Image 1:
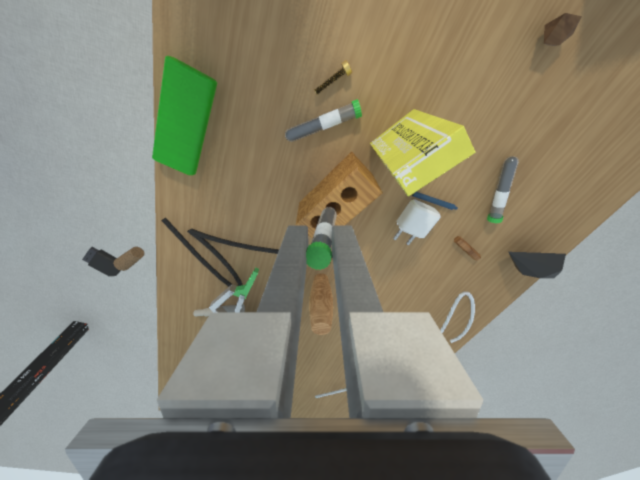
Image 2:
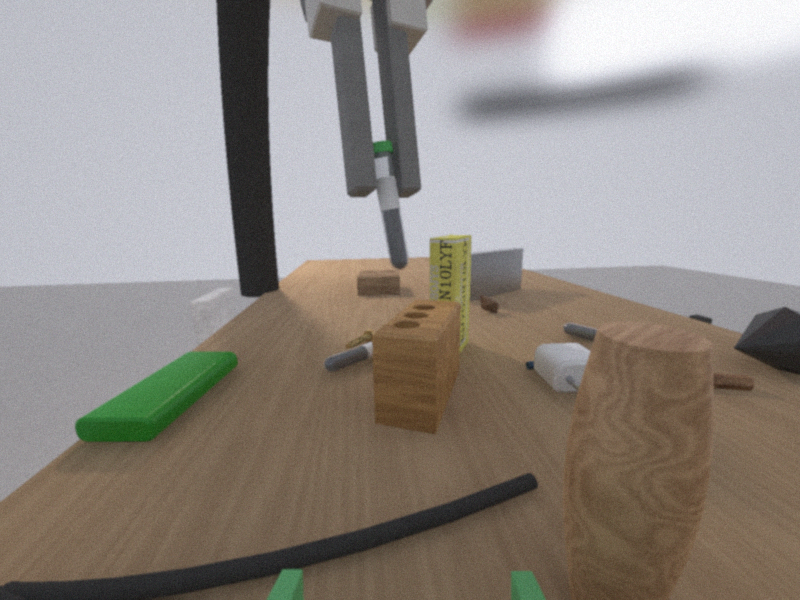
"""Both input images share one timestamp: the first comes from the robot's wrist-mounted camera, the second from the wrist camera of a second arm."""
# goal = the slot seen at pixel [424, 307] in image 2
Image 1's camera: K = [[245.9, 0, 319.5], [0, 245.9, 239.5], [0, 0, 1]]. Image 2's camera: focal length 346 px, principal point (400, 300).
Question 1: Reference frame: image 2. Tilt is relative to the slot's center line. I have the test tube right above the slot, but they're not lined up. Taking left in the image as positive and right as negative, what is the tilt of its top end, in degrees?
10°
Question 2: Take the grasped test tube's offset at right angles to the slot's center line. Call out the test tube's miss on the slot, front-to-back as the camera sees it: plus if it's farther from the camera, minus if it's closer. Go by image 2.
-12.1 mm
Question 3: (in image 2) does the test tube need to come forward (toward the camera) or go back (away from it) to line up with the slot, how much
back, 12.1 mm
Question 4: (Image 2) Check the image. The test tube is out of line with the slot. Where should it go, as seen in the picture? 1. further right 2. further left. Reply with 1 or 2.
1
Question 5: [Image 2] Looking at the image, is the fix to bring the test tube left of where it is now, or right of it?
The fix is to bring it right.
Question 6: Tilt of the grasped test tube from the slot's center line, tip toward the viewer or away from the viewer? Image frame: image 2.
toward
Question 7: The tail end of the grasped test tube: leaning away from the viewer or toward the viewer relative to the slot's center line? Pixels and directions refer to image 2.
away
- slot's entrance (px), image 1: (349, 195)
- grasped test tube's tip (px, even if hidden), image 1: (329, 212)
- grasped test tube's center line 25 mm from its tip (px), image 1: (326, 224)
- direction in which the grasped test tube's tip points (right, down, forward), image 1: [0.12, -0.44, 0.89]
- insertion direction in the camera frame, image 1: [0.00, -0.55, 0.83]
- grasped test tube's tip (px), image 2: (401, 269)
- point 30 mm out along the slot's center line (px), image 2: (424, 262)
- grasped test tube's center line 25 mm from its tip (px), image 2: (393, 229)
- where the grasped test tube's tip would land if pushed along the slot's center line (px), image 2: (401, 311)
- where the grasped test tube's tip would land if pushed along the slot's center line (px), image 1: (328, 198)
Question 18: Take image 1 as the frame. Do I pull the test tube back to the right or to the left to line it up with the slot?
right
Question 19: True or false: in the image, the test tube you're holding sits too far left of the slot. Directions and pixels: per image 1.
True
